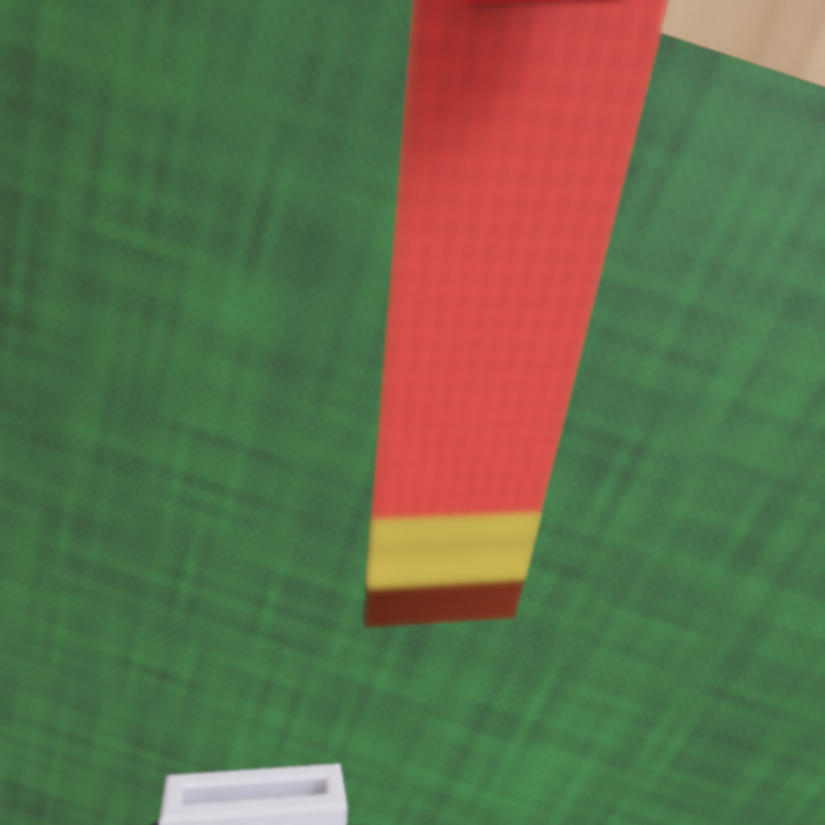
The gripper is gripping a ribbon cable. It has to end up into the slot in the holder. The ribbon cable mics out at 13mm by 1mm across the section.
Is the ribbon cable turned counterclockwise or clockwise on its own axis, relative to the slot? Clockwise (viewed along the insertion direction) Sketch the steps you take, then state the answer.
Across its tip, its midline runs from (364, 624) to (512, 614)
Matched to the slot, that would run from (363, 622) to (514, 616)
So it's rolled about 2° counterclockwise
Final answer: counterclockwise
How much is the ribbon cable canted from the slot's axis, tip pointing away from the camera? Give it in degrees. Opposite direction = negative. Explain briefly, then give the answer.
If it were straight, the ribbon cable would be seen about 56° from end-on
It's seen about 53° from end-on
Its back end leans 56 - 53 = 3° towards the camera, so its tip points away from the camera
Final answer: +3
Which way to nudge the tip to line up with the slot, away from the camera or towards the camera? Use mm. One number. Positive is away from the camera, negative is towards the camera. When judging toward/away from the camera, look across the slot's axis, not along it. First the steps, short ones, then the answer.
Tip at (439, 619), slot at (254, 789)
Gap along the axis ≈ 19.6 mm
Pushed straight in, it lands at (417, 781)
Its miss has a component of 17.1 px away from the camera
Scale that way ≈ 8.22 px/mm
Offset = 17.1 / 8.22 = 2.1 mm
Final answer: -2.1
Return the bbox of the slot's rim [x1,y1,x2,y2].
[180, 775, 326, 802]
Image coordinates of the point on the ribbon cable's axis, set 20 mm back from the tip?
(479, 380)
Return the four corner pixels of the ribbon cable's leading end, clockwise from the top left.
(362, 620), (510, 610), (515, 617), (365, 628)
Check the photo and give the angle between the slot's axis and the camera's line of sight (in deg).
40
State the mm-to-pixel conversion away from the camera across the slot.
8.5
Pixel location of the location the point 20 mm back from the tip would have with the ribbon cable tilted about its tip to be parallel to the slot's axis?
(473, 376)
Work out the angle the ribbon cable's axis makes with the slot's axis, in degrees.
4
